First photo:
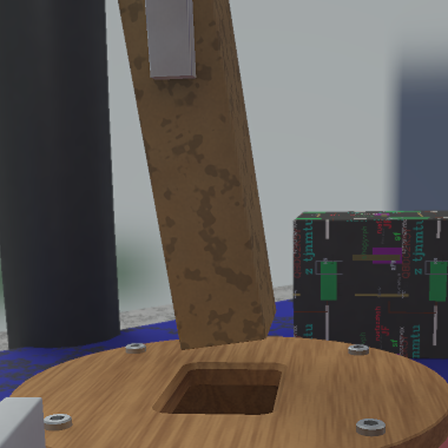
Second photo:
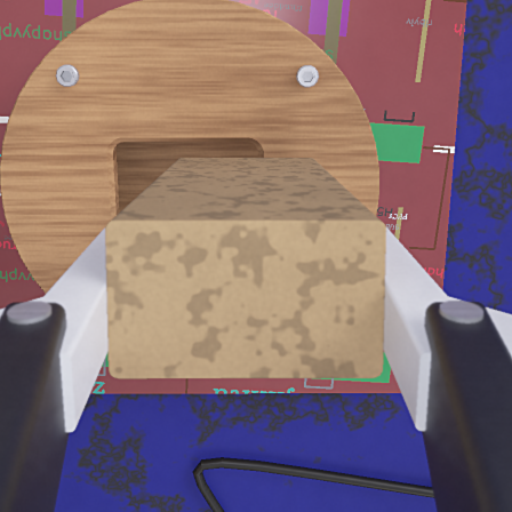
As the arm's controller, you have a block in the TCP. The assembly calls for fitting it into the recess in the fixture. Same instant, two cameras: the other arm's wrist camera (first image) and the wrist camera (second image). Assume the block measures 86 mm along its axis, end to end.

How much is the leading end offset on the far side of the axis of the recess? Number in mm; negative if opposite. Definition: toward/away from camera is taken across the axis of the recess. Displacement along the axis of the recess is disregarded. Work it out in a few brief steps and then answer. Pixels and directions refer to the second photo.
The second photo: leading end at (246, 197), recess at (186, 187)
The first photo: leading end at (232, 328), recess at (225, 385)
Let g be the gap along the axis, d the offset away from the second photo's camera, and s the offset to the right in the second photo
s ≈ 16.7 mm
In the second photo it looks -2.4 mm out along the axis: 0.29 g + 0.94 d - 0.15 s = -2.4
In the first photo it looks 14.9 mm out along the axis: 0.96 g - 0.09 d + 0.27 s = 14.9
Solving: g = 10.5 mm, d = -3.1 mm
Answer: -3.1
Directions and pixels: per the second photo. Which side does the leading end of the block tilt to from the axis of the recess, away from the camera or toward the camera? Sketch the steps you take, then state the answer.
Leading end at (246, 197)
50 mm back along its center line: (246, 239)
If it were straight, that would be at (246, 274)
The difference has a component of 33.5 px toward the camera
At about 4.96 px/mm, that's 33.5 / 4.96 = 6.8 mm
Its rear end leans asin(6.8 / 50) = 8° that way, so its leading end points away from the camera
Answer: Away
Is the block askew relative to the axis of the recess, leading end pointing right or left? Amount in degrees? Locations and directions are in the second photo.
Right, 1 deg
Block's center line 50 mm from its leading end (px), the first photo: (200, 137)
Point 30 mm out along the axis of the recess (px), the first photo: (222, 264)
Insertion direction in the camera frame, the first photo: [0.02, 0.98, 0.22]
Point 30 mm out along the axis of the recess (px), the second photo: (174, 222)
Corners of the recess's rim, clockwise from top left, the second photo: (111, 142), (258, 143), (258, 230), (115, 230)
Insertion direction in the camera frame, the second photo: [-0.01, -0.25, 0.97]
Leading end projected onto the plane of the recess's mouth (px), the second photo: (246, 186)
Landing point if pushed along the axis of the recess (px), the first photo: (233, 367)
